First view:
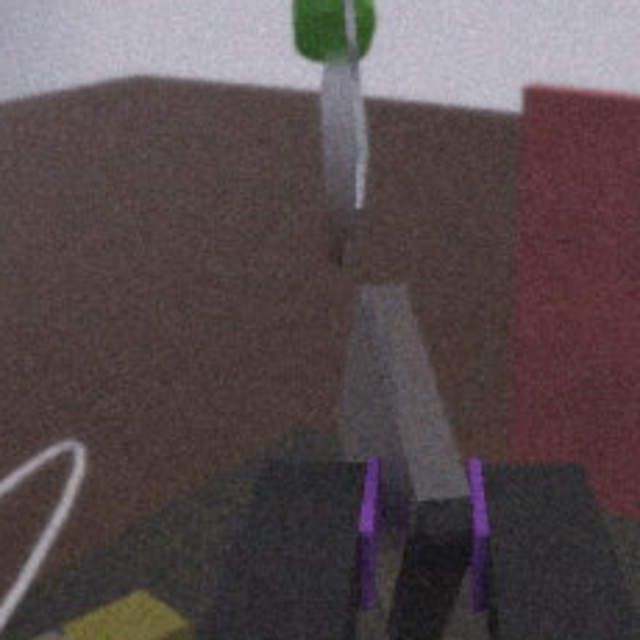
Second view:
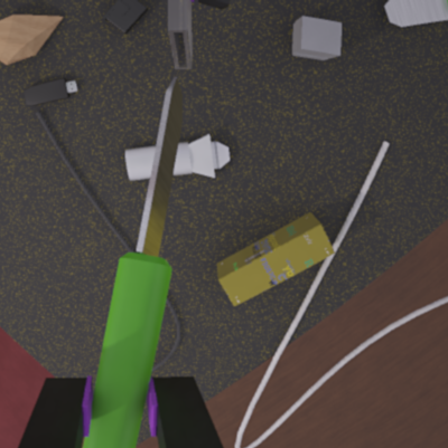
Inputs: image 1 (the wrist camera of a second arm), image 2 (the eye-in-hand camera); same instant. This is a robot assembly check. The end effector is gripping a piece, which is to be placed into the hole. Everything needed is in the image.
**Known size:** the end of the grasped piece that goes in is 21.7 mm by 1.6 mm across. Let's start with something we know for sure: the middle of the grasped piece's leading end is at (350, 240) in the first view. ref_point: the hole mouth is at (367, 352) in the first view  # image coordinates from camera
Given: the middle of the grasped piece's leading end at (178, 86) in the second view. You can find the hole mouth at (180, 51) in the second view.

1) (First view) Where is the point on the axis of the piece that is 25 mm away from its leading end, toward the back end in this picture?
(342, 134)
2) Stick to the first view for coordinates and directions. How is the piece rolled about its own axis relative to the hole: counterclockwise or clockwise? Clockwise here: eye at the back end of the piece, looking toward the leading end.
counterclockwise
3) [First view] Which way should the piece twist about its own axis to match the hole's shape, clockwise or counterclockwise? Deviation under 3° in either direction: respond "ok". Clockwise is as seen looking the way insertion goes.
clockwise
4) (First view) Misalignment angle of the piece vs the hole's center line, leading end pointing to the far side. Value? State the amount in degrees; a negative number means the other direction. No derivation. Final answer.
-2
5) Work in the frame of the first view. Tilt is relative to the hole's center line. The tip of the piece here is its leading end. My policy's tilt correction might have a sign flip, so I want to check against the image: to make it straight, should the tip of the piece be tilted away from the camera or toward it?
The tip should be tilted away from the camera.
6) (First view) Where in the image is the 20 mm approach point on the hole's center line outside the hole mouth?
(340, 252)
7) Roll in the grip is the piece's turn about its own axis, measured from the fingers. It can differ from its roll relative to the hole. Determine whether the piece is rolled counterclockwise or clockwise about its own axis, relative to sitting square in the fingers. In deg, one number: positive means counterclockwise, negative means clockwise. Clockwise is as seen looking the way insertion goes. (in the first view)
16
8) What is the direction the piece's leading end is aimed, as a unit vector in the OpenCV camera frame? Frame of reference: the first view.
[0.10, 0.68, -0.73]
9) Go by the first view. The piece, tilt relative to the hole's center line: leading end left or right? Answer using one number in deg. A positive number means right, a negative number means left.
-7
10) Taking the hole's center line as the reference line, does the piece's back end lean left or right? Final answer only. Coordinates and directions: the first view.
right
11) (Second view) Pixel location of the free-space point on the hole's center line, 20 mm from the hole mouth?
(180, 103)
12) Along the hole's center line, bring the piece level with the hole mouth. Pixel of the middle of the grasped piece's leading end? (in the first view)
(374, 324)
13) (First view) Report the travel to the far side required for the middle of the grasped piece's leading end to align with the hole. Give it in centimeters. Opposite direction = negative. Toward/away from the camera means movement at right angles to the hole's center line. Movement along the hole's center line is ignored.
0.52
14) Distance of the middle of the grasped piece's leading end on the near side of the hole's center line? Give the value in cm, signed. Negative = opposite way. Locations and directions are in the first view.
0.52
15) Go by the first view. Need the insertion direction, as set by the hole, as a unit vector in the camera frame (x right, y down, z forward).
[0.23, 0.67, -0.70]
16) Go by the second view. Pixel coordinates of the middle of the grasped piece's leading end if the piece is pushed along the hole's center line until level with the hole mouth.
(178, 42)
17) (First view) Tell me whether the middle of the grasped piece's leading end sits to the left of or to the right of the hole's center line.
right
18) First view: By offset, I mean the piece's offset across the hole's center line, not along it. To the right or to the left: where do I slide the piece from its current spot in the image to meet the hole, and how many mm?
To the left, 1.9 mm
